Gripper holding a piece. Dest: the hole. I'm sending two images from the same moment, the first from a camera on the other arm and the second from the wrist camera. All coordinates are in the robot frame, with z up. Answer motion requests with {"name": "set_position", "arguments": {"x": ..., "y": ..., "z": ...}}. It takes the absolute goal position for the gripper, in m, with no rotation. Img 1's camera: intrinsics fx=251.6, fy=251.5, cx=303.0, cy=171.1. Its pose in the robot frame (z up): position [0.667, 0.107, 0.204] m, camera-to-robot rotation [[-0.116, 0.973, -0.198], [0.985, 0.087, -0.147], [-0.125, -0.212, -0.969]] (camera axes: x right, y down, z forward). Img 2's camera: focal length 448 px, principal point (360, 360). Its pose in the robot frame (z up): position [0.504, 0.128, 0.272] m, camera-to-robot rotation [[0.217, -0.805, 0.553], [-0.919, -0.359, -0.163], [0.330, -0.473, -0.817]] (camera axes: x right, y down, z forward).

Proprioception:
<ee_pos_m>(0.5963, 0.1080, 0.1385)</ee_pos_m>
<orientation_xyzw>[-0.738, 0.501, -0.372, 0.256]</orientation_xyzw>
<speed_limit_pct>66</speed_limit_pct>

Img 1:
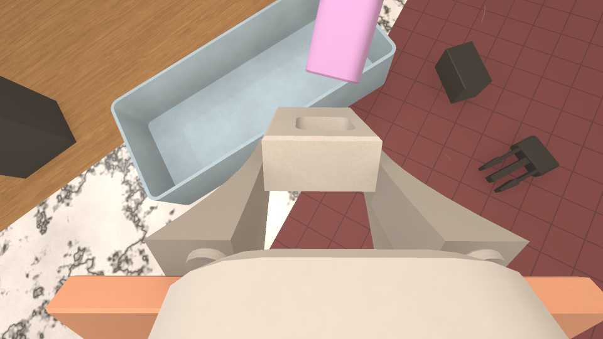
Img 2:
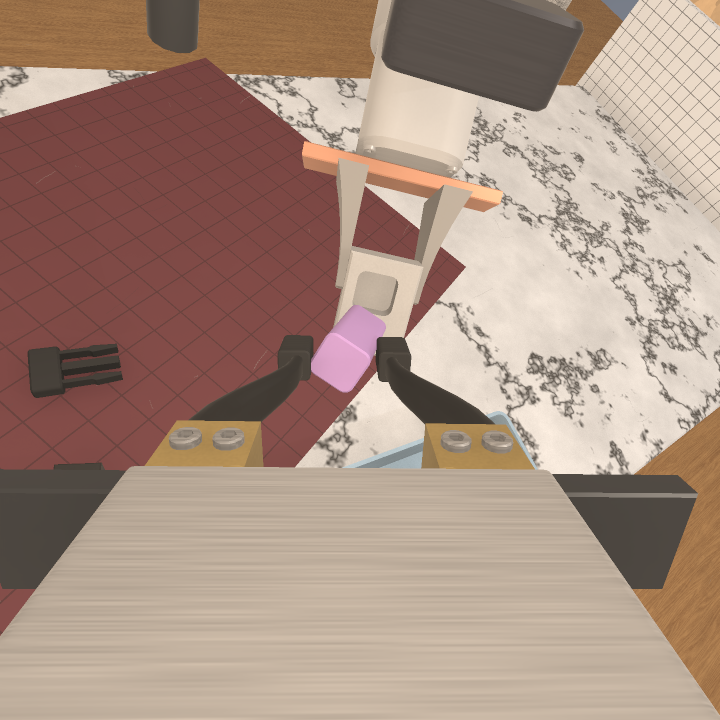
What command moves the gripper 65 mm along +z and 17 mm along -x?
{"name": "set_position", "arguments": {"x": 0.5793, "y": 0.1080, "z": 0.2035}}
